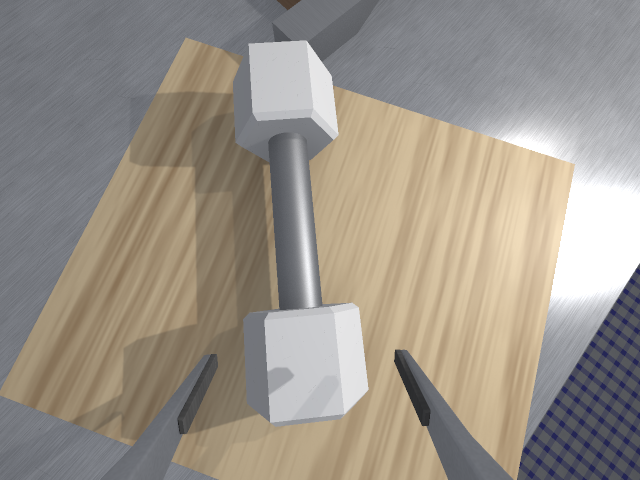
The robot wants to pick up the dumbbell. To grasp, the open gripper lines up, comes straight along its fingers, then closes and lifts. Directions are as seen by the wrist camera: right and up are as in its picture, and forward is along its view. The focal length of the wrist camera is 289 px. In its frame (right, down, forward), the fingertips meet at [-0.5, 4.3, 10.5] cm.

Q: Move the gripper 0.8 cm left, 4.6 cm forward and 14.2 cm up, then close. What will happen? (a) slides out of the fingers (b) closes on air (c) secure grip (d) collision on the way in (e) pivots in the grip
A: b
